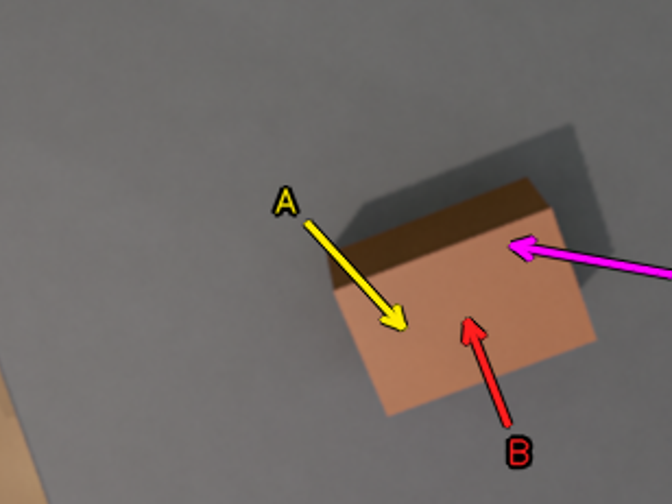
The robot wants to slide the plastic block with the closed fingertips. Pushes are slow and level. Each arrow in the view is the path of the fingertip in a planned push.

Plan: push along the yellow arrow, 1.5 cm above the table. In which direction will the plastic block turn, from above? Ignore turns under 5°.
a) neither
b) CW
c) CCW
c
